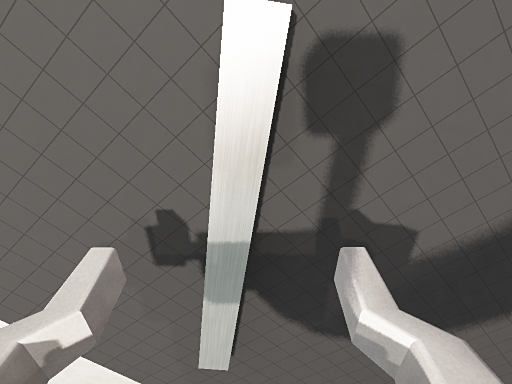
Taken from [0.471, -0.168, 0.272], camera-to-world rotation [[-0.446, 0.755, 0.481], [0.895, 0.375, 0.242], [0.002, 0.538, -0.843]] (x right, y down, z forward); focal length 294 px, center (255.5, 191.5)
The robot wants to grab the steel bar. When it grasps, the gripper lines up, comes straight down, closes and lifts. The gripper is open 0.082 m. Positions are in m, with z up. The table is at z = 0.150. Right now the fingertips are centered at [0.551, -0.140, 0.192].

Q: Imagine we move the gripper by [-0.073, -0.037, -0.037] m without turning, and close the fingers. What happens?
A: It swings in the fingers, since they grip too far from its center of mass.
